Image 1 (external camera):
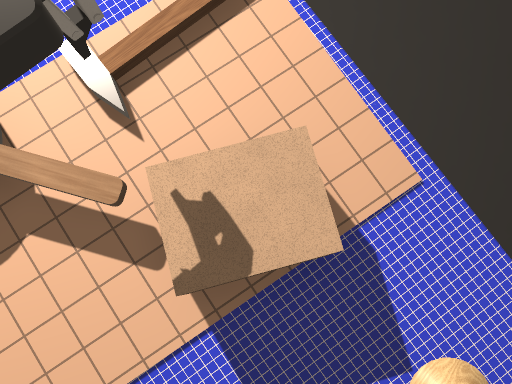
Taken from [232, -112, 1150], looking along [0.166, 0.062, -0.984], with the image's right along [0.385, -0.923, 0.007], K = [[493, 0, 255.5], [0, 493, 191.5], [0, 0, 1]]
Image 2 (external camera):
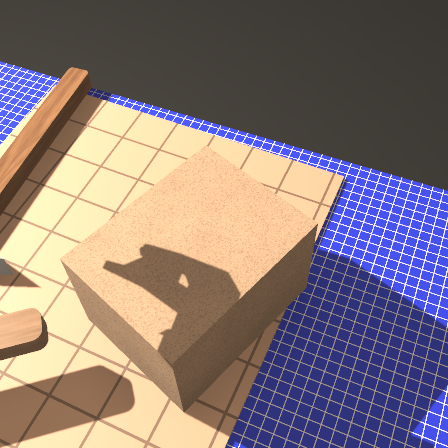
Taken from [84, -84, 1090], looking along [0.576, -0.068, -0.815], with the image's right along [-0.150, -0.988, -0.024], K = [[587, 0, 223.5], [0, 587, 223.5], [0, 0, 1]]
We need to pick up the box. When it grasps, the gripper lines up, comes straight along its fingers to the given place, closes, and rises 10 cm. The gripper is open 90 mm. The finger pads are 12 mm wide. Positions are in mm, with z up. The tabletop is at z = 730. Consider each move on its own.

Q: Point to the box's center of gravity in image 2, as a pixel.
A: [195, 274]

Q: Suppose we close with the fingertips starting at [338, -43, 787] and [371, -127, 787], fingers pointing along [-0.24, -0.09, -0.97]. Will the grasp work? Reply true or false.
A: false

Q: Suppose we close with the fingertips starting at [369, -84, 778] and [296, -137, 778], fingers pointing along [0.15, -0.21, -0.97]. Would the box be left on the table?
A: Yes.
